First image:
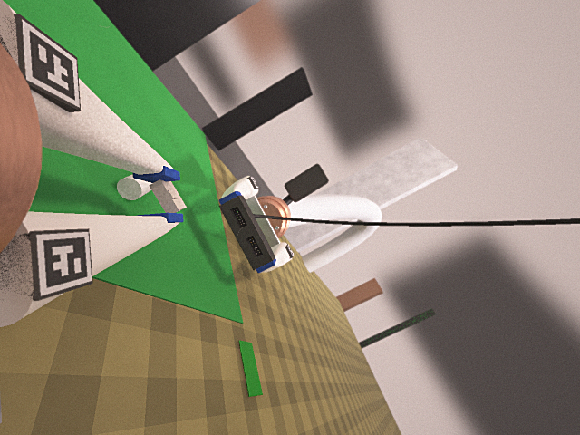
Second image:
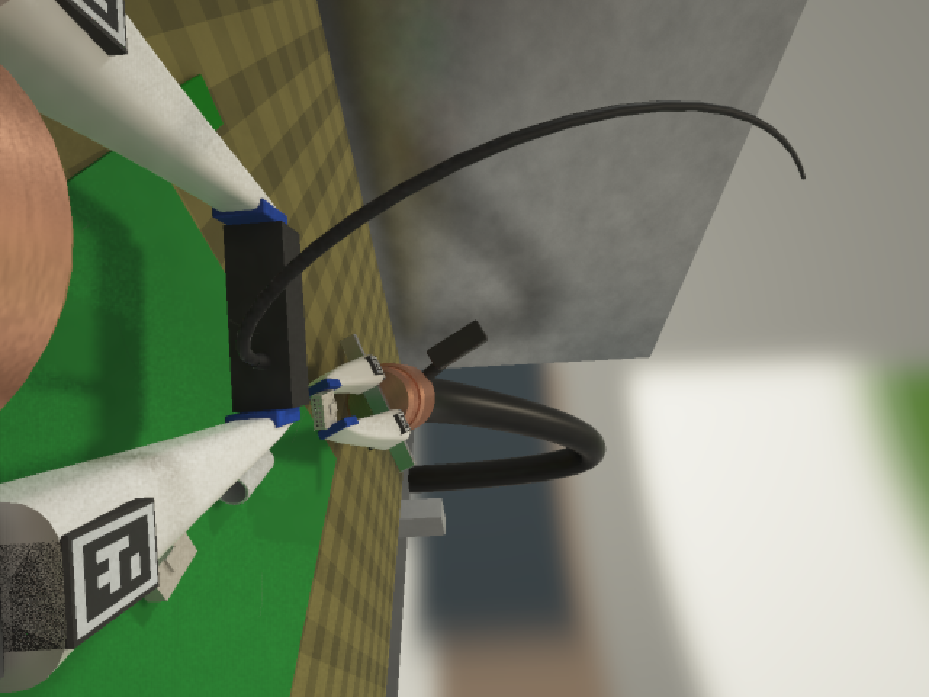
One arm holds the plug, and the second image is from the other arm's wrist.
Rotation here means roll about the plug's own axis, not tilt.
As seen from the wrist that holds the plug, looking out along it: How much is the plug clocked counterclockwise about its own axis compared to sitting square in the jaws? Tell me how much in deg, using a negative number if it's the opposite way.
23
